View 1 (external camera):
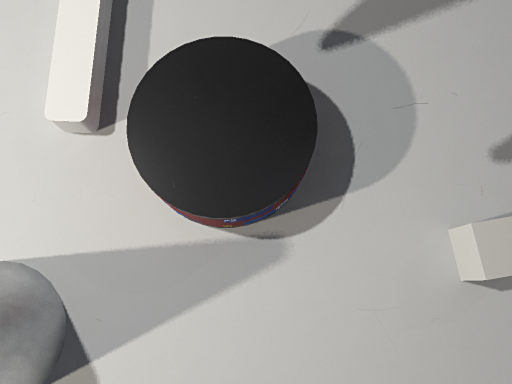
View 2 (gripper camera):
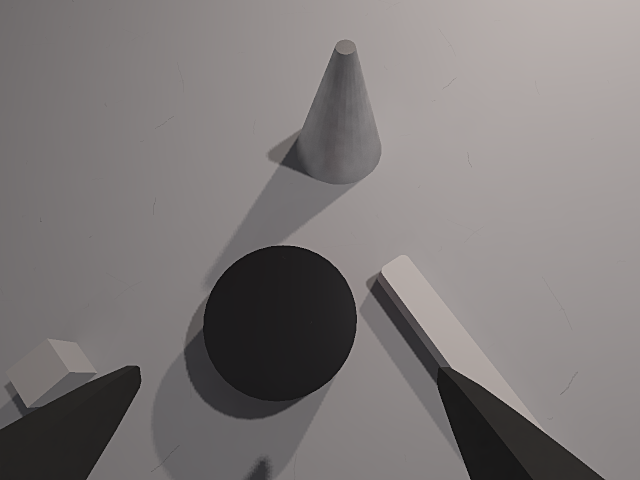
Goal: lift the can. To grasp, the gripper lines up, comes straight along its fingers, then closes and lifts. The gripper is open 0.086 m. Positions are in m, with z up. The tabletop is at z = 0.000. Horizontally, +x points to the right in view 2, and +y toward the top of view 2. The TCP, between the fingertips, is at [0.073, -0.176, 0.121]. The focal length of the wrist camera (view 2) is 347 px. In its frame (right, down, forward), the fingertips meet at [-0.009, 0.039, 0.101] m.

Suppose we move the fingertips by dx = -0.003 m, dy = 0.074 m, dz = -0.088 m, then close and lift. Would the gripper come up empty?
Yes.
